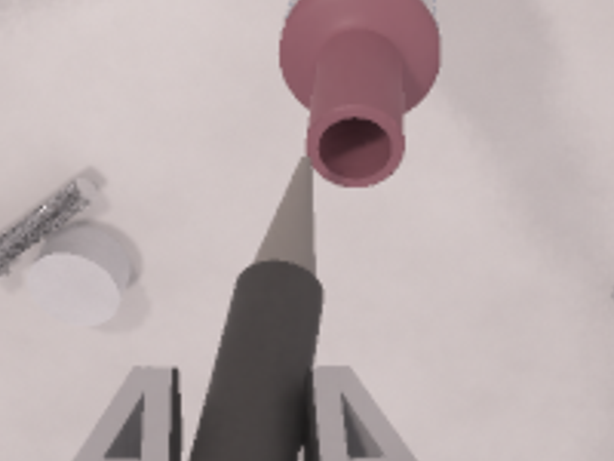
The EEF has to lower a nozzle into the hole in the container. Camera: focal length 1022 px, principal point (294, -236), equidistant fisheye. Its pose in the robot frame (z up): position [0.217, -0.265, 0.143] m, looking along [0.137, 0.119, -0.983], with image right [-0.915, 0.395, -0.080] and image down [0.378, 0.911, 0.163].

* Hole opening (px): (355, 148)
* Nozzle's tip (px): (305, 160)
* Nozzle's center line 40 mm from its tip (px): (259, 387)
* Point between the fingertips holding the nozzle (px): (241, 397)
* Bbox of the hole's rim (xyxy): [318, 117, 391, 179]
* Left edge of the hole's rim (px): (318, 145)
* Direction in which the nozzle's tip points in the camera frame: [0.12, -0.25, 0.96]
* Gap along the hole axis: 6 mm
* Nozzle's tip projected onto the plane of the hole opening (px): (309, 136)
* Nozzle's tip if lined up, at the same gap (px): (353, 172)
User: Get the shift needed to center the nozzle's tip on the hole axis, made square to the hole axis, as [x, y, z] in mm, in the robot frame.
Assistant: [-5.1, 4.1, 0.0]
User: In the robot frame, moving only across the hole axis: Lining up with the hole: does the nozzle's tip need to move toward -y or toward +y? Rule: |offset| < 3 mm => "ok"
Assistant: +y
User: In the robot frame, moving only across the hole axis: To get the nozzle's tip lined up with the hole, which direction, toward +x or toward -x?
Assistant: -x
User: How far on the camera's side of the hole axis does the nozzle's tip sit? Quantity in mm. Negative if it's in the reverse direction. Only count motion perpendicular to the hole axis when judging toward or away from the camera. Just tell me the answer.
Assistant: +1
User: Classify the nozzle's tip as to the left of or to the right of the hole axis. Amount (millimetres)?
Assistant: Left, 6 mm
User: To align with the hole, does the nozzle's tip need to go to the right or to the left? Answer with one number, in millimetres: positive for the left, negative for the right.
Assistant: -6
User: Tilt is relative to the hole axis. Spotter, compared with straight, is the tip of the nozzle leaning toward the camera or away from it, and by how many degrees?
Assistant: Toward the camera, 5°
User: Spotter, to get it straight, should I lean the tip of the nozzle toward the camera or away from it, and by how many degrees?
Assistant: Away from the camera, 5°
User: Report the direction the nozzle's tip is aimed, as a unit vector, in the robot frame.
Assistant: [-0.07, -0.06, -1.00]
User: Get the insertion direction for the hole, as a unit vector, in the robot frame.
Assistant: [0.00, 0.00, -1.00]
